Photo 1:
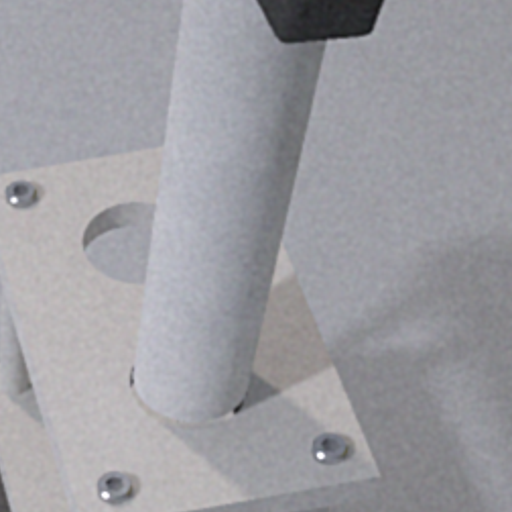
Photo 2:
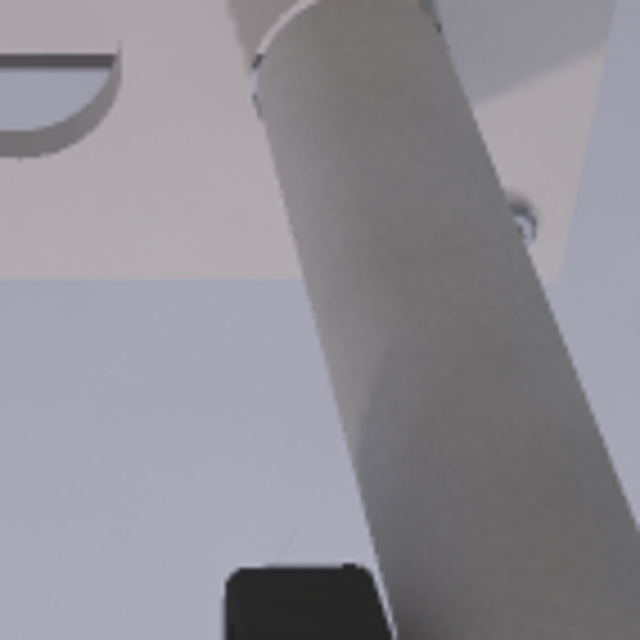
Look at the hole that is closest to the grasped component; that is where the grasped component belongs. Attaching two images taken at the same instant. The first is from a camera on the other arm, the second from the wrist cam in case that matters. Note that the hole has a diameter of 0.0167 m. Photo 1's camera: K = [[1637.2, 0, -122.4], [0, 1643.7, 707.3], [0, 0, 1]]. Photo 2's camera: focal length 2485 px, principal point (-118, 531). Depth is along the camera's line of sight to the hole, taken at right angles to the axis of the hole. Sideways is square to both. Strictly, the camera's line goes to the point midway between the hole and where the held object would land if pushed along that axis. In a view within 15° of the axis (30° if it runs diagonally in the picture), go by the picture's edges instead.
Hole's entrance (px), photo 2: (349, 74)
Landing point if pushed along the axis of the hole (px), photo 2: (350, 72)
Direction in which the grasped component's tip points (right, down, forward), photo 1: [0.05, 0.49, 0.87]
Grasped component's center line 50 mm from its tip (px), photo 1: (242, 92)
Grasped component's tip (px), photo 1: (190, 381)
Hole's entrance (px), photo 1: (189, 382)
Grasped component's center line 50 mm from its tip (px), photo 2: (462, 415)
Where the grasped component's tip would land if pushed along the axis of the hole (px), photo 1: (189, 382)
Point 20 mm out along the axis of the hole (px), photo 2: (390, 194)
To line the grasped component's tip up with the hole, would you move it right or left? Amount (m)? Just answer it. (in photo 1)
0.000 m
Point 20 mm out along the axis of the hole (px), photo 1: (207, 281)
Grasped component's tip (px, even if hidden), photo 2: (350, 73)
